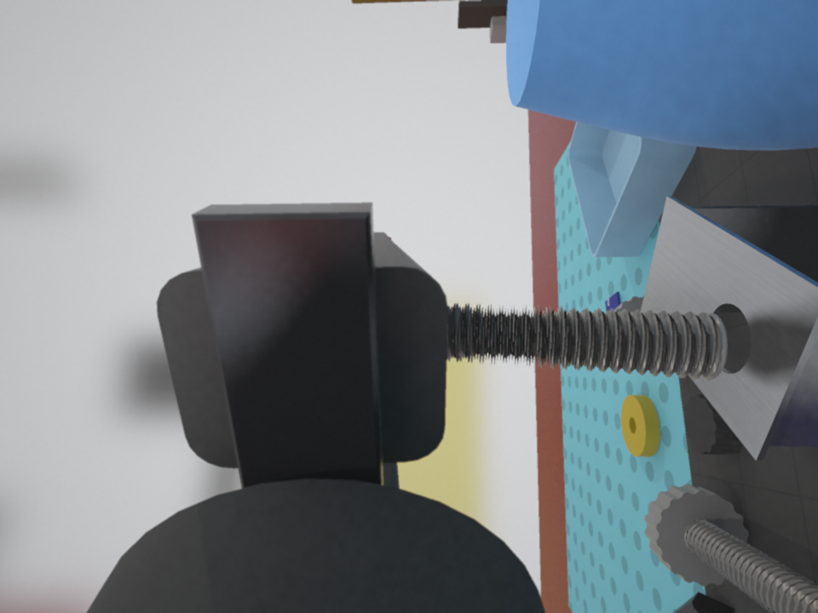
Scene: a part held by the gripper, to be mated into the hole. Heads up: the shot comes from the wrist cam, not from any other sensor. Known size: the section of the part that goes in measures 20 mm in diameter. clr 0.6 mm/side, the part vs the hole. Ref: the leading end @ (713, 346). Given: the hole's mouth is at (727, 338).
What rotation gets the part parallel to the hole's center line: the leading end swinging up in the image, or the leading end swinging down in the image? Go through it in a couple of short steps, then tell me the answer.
Leading end at (713, 346)
50 mm back along its center line: (537, 336)
If it were straight, that would be at (540, 345)
The difference has a component of 8.5 px up in the image
At about 3.27 px/mm, that's 8.5 / 3.27 = 2.6 mm
Its rear end leans asin(2.6 / 50) = 3° that way, so its leading end points down in the image
Answer: Up
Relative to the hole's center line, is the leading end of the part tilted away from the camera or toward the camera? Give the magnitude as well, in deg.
Toward, 9°
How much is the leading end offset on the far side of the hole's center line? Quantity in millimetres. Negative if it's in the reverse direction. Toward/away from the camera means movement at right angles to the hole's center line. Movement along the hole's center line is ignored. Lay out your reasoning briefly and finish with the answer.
Leading end at (713, 346), hole at (727, 338)
Gap along the axis ≈ 6.7 mm
Pushed straight in, it lands at (737, 346)
Its miss has a component of 9.3 px toward the camera
Scale that way ≈ 2.11 px/mm
Offset = 9.3 / 2.11 = 4.4 mm
Answer: -4.4
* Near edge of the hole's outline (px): (750, 338)
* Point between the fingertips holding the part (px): (366, 321)
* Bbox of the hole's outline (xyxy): [707, 303, 750, 373]
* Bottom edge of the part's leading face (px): (713, 377)
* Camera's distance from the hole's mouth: 17.1 cm
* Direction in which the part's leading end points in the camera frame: [0.98, 0.04, -0.21]
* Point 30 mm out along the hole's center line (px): (625, 337)
